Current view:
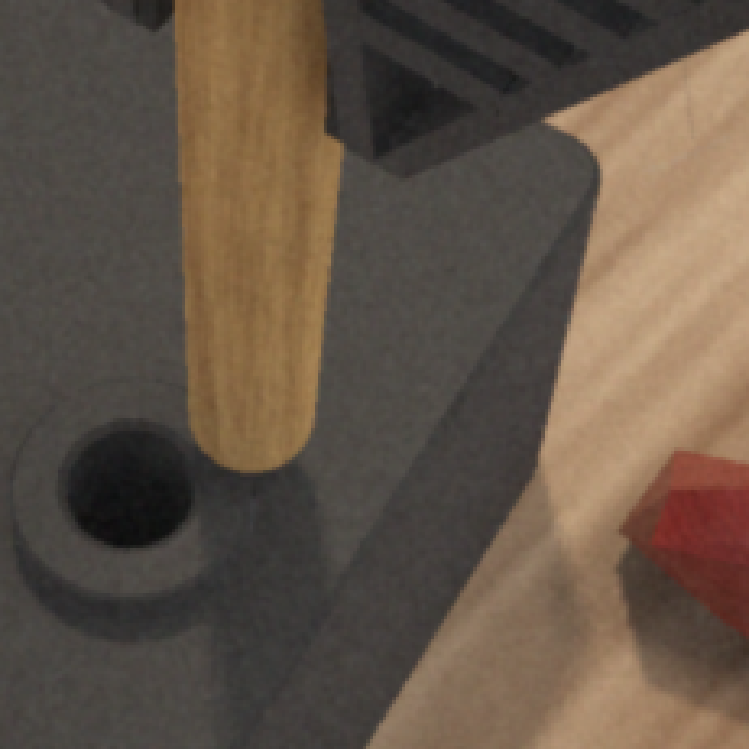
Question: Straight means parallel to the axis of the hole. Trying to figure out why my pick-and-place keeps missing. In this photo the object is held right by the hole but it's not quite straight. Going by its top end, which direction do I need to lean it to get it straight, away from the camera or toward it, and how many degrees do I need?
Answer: Away from the camera, 4.8°

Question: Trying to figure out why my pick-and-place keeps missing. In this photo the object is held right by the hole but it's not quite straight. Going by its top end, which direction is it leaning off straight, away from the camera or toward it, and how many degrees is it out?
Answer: Toward the camera, 4.8°

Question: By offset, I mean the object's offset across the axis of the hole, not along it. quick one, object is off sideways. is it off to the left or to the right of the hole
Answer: to the right

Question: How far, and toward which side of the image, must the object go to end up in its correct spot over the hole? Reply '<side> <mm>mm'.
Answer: left 10mm

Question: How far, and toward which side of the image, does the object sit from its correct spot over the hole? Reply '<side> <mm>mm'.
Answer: right 10mm

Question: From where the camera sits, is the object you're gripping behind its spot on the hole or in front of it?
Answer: Behind
